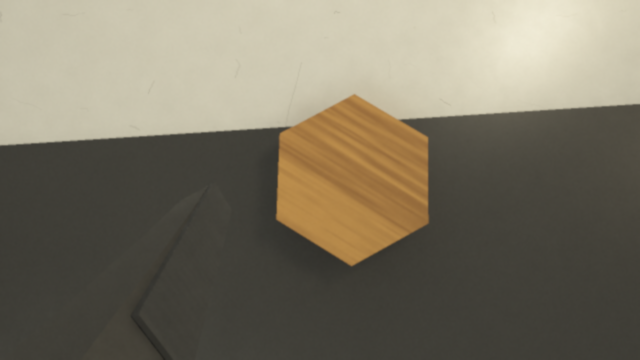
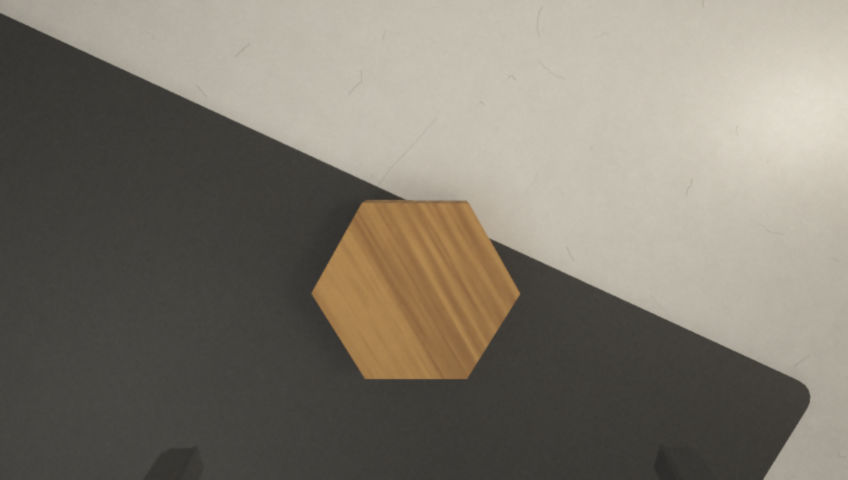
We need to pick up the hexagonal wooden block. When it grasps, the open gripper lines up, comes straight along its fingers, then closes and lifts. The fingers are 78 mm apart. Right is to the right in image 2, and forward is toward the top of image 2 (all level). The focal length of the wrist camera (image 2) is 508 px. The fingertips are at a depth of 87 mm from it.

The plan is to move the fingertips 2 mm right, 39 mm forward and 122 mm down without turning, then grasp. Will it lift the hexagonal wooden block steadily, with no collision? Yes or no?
No
